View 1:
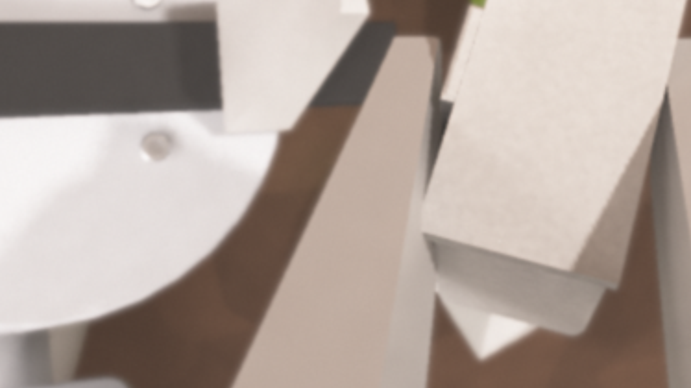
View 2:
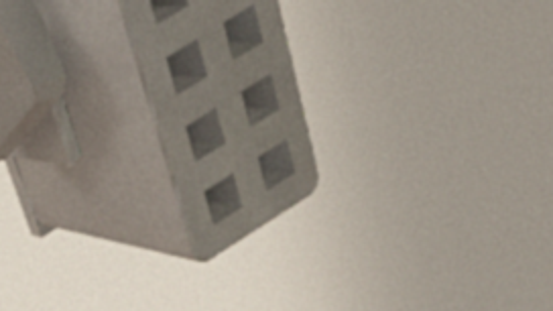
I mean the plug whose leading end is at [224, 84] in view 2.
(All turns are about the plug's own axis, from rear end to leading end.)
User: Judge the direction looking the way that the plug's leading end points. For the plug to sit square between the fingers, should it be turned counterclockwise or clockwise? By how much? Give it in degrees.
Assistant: counterclockwise, 14°
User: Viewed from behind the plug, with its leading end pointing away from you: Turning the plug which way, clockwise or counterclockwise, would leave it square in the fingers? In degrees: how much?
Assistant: counterclockwise, 14°
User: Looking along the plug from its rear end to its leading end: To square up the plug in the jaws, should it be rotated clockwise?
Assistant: no
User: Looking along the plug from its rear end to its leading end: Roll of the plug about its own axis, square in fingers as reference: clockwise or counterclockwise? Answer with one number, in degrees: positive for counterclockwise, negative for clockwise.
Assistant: -14
